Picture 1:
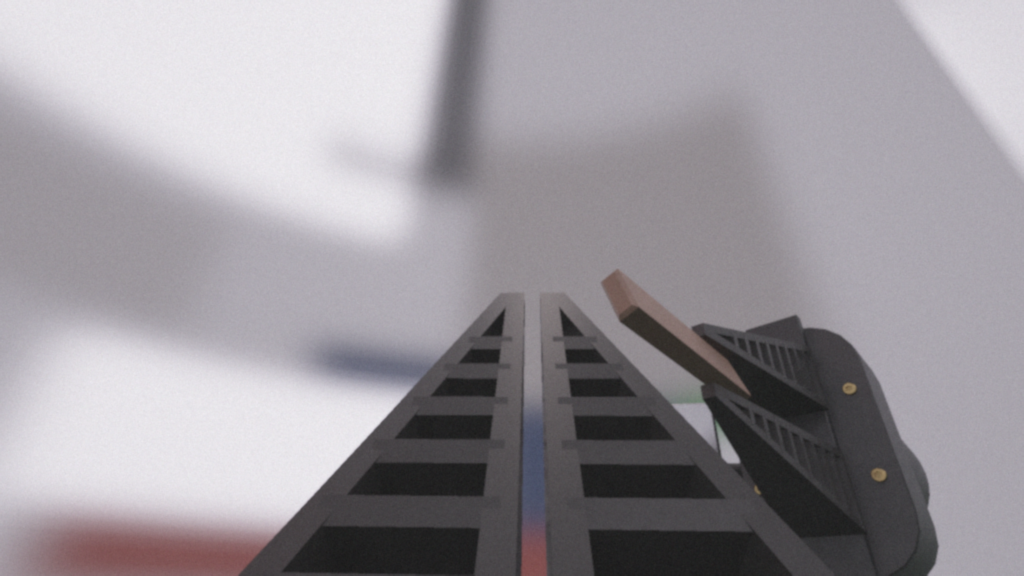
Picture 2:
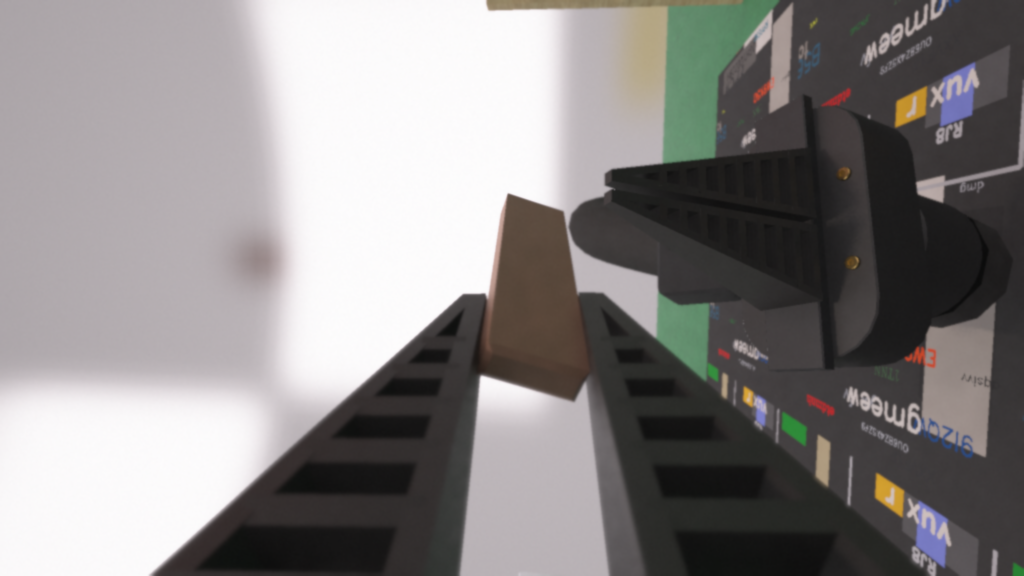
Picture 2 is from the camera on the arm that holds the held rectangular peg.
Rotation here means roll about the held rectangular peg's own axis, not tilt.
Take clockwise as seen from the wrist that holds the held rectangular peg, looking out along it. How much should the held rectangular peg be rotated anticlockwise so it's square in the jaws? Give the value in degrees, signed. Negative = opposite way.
+20.0

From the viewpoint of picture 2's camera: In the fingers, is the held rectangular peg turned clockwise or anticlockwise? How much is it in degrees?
Clockwise, 20.0°

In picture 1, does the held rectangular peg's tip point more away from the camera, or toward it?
Toward

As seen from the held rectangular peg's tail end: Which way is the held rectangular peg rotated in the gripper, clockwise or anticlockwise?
Clockwise

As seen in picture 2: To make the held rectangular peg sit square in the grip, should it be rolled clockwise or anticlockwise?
Anticlockwise
